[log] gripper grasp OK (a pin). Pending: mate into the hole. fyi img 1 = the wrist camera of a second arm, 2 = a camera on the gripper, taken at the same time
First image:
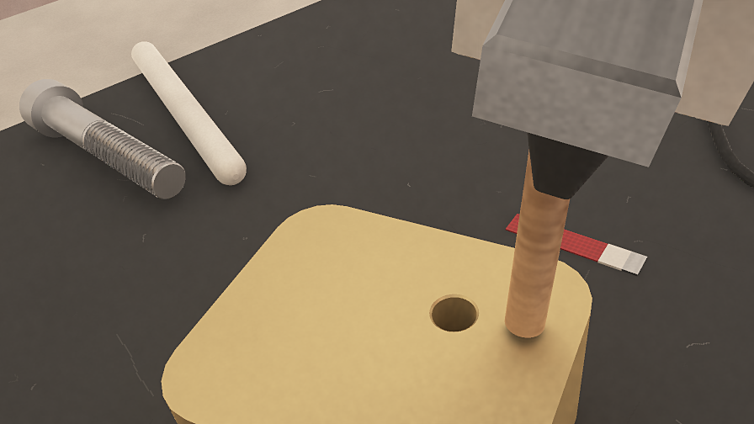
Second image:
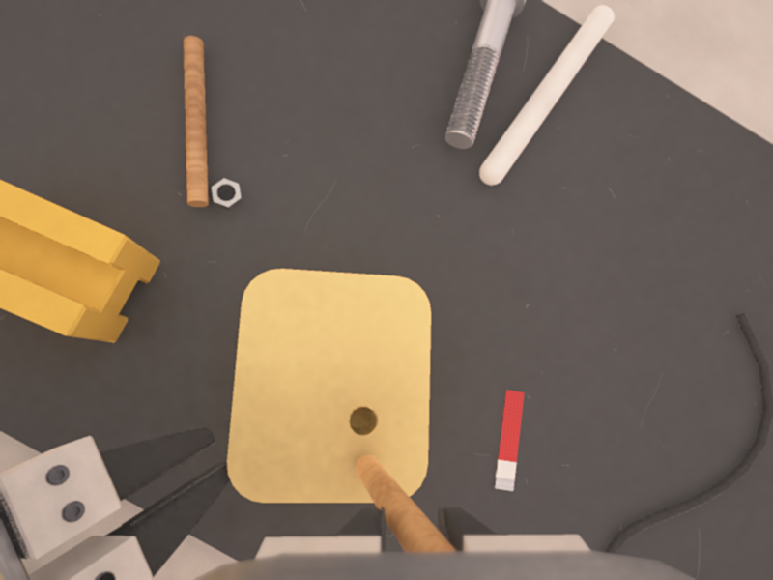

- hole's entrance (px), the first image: [454, 312]
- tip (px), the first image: [524, 322]
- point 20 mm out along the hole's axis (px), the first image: [449, 232]
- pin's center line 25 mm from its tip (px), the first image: [543, 209]
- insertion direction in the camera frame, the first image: [0.11, 0.75, 0.65]
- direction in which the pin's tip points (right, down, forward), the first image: [0.01, 0.79, 0.62]
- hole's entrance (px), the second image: [363, 421]
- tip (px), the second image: [367, 467]
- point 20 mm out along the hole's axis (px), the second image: [371, 429]
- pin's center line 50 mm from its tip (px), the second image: [419, 539]
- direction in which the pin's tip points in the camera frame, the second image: [-0.23, 0.10, 0.97]
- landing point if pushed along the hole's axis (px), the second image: [366, 466]
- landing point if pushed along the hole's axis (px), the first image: [524, 326]

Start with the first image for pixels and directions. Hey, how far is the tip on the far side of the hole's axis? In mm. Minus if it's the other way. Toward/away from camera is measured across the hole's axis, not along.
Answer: -2.9

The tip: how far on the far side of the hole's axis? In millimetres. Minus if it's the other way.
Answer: -2.9

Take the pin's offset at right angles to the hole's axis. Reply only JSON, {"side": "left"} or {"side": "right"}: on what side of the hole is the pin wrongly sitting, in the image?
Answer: {"side": "right"}

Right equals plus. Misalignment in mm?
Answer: 12.4 mm

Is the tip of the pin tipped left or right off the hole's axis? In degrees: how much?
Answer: left, 5 degrees

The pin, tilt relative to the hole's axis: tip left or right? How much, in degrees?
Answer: left, 5 degrees

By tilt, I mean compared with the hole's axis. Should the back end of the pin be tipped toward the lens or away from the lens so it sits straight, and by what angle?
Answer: Toward the lens, 4°

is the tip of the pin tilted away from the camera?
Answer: no

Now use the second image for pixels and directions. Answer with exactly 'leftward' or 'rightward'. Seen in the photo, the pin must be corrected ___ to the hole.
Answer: leftward

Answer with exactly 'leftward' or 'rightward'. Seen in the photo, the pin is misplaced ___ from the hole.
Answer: rightward

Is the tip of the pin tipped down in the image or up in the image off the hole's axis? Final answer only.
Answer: up
